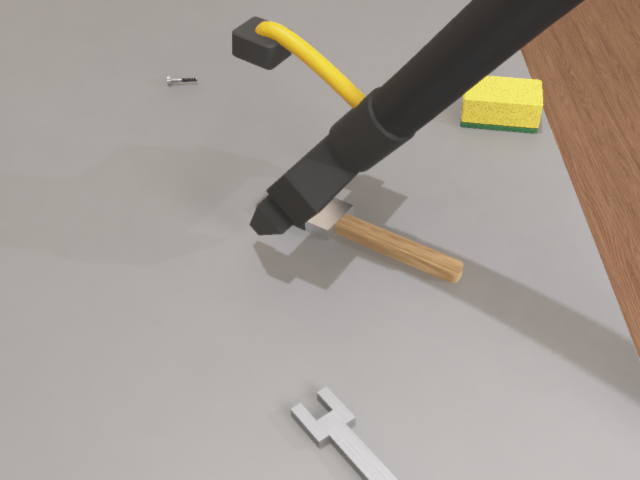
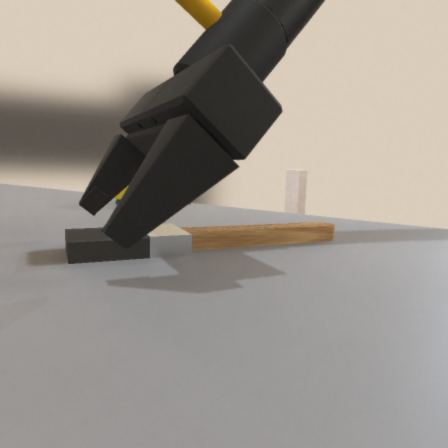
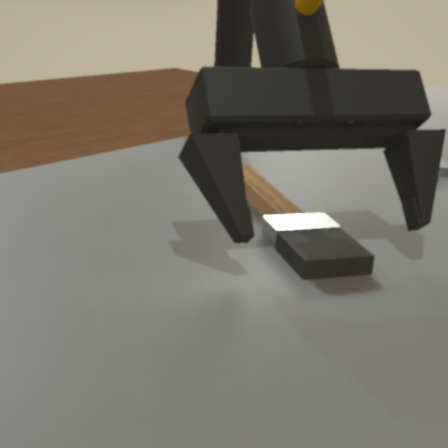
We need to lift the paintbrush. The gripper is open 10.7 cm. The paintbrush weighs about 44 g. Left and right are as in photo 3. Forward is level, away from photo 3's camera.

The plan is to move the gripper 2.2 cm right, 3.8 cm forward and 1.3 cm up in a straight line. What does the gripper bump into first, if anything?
Nothing
